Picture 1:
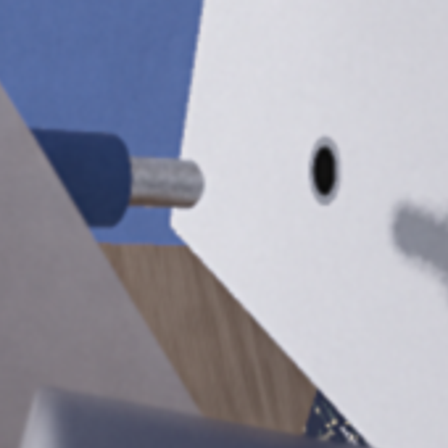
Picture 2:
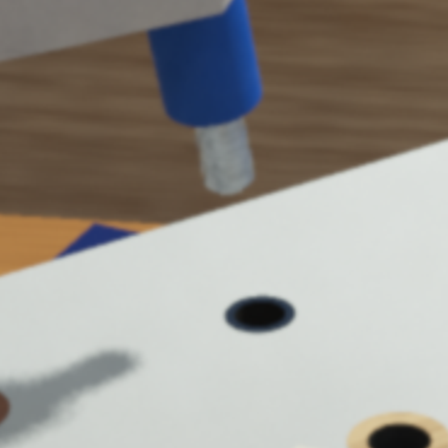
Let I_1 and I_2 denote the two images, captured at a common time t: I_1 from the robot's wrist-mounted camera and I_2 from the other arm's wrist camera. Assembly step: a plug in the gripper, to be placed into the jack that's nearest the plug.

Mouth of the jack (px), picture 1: (324, 170)
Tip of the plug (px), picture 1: (195, 184)
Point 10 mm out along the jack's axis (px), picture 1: (243, 167)
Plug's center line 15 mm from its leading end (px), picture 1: (75, 178)
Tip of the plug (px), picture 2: (230, 183)
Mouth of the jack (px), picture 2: (260, 314)
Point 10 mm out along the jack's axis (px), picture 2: (255, 235)
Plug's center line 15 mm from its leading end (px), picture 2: (206, 65)
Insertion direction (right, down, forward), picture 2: [0.03, 0.80, 0.60]
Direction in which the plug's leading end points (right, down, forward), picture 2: [0.13, 0.70, 0.70]
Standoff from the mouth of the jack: 16 mm
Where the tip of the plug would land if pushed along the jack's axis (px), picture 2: (238, 312)
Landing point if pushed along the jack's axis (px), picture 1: (329, 189)
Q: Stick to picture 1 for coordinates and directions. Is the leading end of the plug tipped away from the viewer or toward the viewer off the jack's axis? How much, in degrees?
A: Away, 10.0°
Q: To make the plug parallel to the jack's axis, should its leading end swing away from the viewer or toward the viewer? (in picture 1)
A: Toward
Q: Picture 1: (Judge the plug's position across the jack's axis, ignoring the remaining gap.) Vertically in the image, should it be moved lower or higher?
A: Higher
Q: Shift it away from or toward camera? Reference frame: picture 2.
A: Toward
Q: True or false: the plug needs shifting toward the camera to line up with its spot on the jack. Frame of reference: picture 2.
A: True
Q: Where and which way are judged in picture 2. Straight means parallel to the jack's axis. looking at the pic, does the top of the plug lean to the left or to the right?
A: left
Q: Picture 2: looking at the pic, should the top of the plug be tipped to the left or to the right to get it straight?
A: right
